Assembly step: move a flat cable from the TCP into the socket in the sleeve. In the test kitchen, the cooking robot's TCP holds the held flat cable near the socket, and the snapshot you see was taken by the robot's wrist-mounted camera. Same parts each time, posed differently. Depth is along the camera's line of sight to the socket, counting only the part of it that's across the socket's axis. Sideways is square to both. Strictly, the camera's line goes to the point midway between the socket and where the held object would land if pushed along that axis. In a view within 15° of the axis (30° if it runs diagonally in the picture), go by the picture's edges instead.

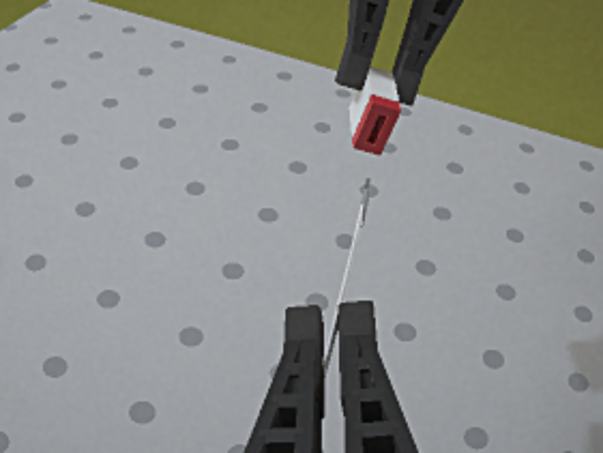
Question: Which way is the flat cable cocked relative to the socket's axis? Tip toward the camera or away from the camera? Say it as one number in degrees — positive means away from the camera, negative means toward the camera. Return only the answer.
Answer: -5.3
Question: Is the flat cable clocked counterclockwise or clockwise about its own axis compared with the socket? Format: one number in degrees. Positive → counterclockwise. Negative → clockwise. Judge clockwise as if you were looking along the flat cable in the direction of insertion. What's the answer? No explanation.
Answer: +18.4
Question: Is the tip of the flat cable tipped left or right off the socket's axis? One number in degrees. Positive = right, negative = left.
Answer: +13.6
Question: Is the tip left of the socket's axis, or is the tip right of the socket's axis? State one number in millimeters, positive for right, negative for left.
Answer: -4.5
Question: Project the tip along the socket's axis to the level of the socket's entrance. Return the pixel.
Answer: [364, 156]

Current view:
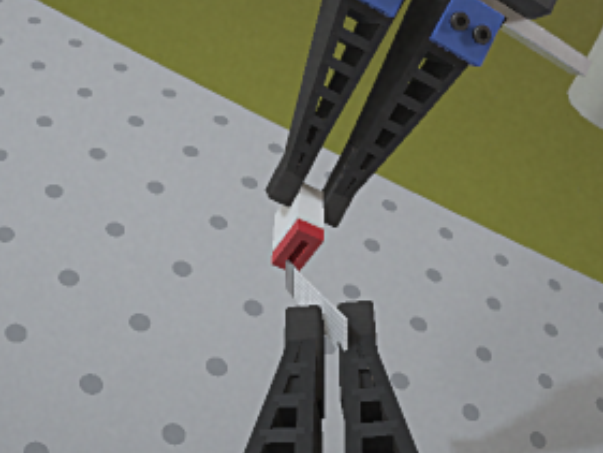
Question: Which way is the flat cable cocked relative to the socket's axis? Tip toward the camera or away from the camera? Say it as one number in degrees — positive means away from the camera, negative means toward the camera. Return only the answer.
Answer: +31.9
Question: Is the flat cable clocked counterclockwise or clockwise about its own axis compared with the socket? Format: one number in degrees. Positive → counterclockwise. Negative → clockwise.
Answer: +26.4
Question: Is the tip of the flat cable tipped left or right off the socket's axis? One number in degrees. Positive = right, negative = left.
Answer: -12.8
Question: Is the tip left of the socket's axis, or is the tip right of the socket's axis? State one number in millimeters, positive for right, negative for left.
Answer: -2.6
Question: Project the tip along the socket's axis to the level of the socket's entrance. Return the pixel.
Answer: [287, 263]

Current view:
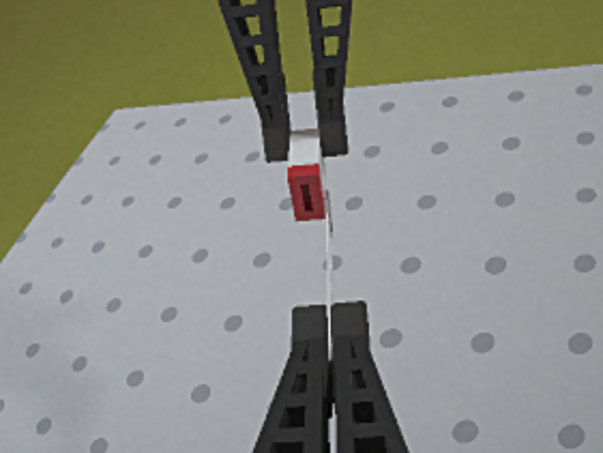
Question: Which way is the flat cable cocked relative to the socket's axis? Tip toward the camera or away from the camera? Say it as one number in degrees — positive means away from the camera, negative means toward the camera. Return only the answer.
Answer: 0.0
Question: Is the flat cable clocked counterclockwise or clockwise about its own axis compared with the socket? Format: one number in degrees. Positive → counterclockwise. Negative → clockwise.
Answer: 0.0
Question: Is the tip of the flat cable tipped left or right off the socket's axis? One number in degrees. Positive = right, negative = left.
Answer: -0.7
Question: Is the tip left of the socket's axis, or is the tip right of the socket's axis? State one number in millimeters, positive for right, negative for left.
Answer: +5.8
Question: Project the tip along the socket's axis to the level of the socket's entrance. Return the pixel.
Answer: [328, 201]

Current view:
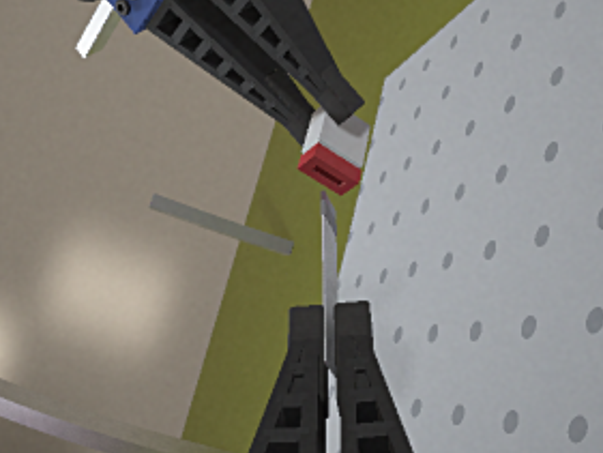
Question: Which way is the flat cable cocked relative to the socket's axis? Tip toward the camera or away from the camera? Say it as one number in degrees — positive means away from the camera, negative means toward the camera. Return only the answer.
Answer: +15.1
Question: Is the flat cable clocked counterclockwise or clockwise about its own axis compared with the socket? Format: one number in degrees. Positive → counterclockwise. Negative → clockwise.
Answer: -29.5
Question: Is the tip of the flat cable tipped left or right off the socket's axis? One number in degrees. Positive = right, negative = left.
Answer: -9.1
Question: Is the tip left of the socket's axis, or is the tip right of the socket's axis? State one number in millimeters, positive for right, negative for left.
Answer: +1.7
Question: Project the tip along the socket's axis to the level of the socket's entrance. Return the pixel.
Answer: [333, 179]

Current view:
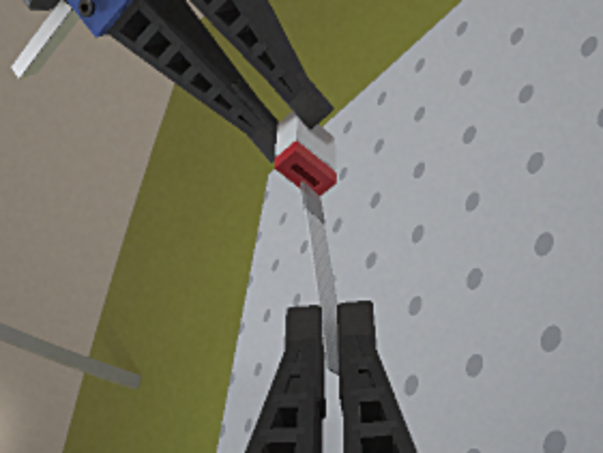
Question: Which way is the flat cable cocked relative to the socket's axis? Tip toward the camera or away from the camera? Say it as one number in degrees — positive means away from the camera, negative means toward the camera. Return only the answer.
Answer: -5.8
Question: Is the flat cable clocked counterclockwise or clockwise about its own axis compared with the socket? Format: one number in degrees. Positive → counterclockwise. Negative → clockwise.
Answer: -9.6
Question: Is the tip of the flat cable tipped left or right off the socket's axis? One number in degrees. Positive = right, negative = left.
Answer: -6.5
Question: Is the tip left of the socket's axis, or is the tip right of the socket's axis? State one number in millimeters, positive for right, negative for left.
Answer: +1.4
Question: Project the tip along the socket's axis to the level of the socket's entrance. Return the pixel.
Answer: [310, 180]

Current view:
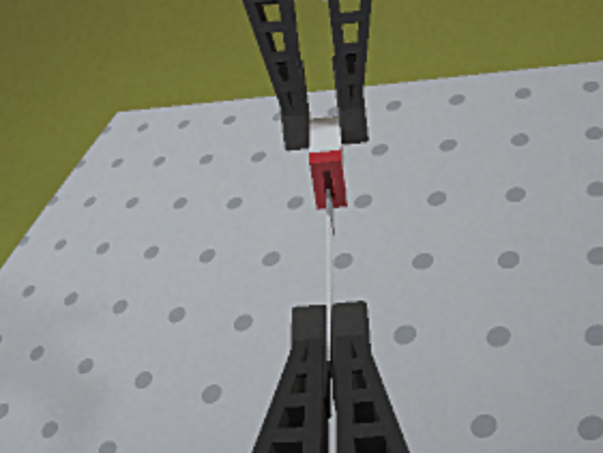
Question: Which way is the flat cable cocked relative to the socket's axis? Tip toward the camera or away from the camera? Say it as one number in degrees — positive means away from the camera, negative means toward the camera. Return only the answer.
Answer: -1.3
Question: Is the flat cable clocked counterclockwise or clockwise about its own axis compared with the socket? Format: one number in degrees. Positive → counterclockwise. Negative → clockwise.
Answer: +1.8
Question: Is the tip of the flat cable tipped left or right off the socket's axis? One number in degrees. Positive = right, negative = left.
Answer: +0.5
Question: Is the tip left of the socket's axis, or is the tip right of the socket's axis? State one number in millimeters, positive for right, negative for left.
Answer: +0.2
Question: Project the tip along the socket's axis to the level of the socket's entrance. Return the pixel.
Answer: [330, 199]

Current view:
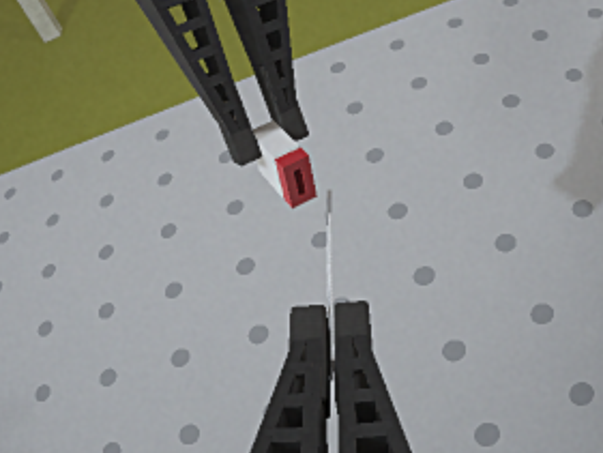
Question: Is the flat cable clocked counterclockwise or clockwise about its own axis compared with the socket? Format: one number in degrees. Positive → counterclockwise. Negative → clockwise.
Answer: -12.2
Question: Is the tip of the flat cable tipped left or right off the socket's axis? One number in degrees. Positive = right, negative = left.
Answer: +25.3
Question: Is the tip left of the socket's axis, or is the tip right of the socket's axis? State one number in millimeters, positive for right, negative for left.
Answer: +1.9
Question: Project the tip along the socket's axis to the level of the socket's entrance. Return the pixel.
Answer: [305, 178]

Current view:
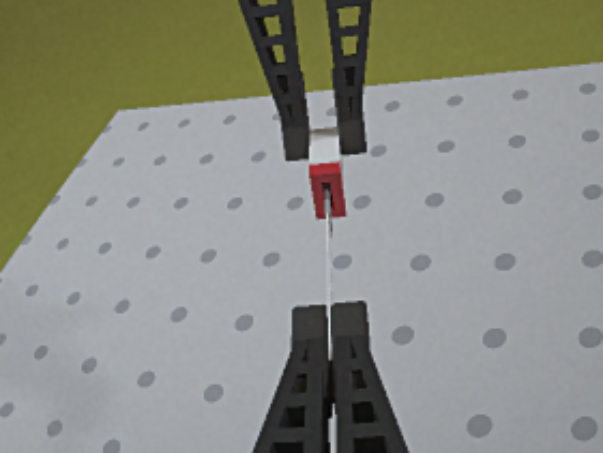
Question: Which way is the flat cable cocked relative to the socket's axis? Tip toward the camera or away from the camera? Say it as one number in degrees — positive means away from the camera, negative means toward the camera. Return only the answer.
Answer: 0.0
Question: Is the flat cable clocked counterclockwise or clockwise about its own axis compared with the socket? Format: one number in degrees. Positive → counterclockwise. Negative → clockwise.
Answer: 0.0
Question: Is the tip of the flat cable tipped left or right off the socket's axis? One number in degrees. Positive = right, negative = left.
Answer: 0.0
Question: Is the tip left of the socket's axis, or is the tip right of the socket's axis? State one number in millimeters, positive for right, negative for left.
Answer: 0.0
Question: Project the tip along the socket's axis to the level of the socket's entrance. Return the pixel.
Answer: [328, 196]
